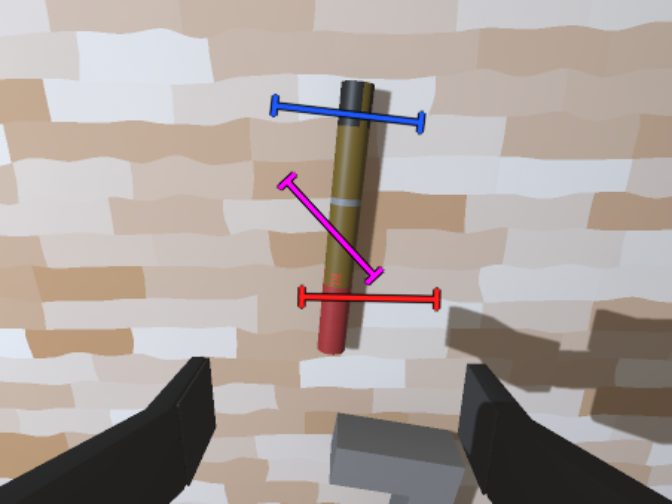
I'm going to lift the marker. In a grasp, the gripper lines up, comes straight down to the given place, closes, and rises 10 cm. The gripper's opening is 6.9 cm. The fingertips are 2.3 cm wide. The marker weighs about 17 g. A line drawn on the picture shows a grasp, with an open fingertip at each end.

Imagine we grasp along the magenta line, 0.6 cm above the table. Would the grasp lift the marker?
Yes.
